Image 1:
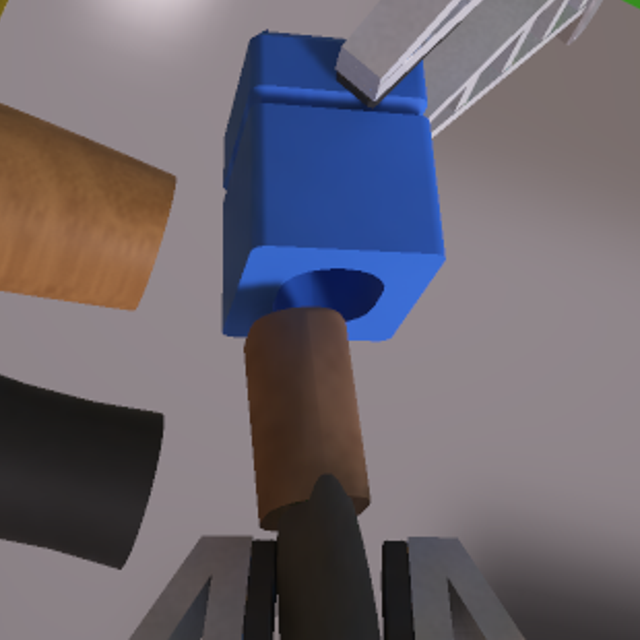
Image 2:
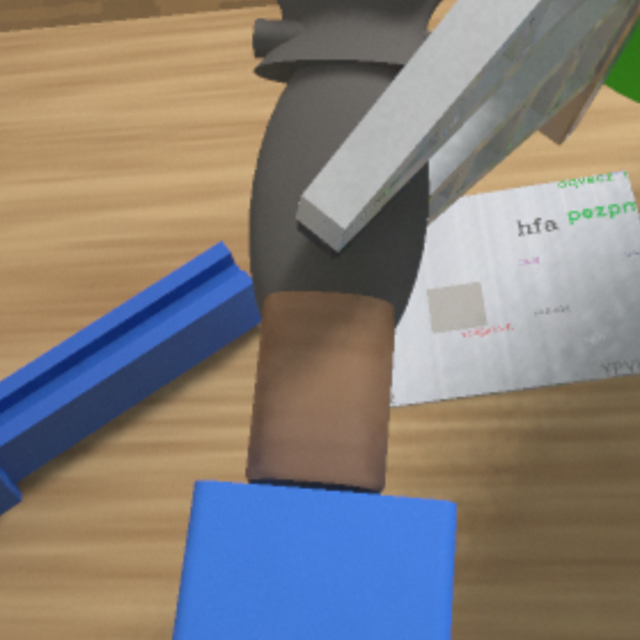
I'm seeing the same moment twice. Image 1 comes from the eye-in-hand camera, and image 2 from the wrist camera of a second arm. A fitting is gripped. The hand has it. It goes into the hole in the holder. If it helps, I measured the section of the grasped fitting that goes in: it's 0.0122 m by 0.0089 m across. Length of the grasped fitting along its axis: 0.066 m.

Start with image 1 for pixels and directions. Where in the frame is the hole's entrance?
(327, 298)
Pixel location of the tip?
(293, 331)
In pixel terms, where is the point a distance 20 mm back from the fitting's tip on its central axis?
(319, 561)
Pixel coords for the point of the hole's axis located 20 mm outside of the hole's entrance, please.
(338, 524)
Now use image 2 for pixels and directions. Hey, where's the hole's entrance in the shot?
(331, 512)
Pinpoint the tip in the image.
(314, 488)
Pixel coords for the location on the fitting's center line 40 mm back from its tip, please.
(350, 73)
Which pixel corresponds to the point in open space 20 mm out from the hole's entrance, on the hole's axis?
(352, 288)
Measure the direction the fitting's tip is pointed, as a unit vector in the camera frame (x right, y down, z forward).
[-0.09, 0.93, -0.36]
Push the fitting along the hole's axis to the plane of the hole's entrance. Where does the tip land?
(311, 517)
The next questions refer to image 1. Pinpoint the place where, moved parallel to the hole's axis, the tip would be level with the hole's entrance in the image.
(292, 305)
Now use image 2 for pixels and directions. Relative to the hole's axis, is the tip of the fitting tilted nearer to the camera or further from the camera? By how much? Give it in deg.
Further, 5°
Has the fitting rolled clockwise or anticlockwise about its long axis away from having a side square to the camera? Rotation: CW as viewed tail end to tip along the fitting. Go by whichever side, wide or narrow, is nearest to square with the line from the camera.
Clockwise
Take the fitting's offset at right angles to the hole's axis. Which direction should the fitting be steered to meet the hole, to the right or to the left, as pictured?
It should be steered to the right.
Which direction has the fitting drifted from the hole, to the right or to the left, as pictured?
It has drifted to the left.
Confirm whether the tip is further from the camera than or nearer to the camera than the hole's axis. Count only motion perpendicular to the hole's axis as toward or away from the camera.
Further
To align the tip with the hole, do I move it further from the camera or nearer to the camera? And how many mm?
Nearer, 3 mm
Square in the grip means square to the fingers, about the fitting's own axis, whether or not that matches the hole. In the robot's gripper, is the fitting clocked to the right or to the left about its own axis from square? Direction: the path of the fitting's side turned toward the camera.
Left
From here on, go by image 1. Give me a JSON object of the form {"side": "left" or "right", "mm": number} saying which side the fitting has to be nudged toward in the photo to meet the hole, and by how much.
{"side": "right", "mm": 3}
